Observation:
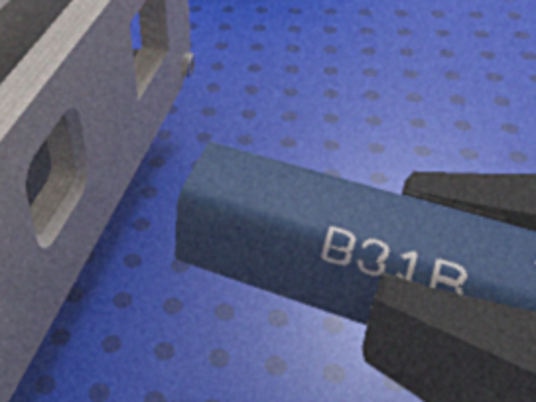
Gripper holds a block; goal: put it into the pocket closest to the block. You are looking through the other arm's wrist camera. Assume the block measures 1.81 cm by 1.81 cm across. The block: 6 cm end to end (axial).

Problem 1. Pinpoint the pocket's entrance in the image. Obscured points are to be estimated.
(59, 176)
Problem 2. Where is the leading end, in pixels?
(193, 200)
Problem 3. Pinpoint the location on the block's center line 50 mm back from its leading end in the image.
(483, 290)
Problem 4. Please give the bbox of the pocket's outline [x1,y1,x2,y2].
[28, 109, 85, 244]
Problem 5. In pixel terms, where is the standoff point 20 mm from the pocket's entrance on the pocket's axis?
(156, 198)
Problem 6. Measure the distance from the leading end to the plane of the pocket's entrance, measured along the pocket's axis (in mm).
25.6 mm
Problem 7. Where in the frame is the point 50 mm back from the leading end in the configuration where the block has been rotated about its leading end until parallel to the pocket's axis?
(488, 265)
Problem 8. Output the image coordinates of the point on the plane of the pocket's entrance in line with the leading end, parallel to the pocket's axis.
(70, 172)
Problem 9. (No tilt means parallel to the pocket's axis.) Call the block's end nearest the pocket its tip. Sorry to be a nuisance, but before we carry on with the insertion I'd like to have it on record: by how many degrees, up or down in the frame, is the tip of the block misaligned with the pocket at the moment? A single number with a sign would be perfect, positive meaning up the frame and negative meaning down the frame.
+5°
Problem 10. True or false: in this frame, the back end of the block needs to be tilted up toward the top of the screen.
True
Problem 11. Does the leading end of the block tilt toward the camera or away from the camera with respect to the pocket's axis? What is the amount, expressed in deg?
toward, 1°
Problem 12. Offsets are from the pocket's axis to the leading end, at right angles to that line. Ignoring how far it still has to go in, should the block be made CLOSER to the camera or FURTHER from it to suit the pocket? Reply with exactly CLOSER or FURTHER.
CLOSER
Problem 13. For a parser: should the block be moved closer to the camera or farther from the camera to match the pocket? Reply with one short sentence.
It should be moved closer to the camera.
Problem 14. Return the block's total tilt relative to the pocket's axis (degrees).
5°
